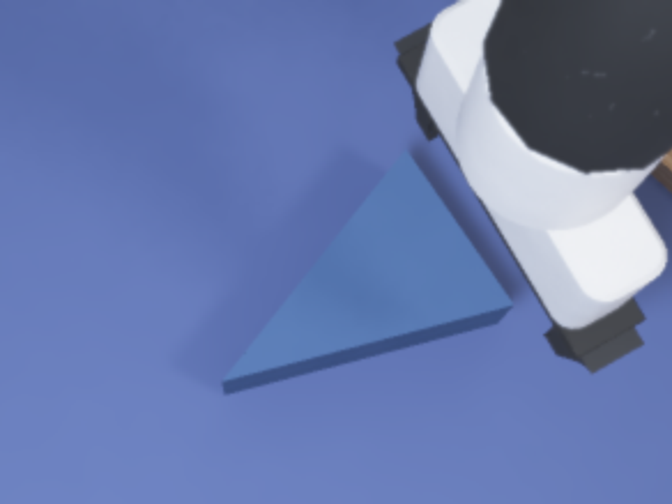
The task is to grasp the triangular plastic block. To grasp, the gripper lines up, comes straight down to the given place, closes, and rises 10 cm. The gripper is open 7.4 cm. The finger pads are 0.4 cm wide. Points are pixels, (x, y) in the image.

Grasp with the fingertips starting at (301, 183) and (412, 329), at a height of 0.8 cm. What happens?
A finger hits the triangular plastic block on the way in.
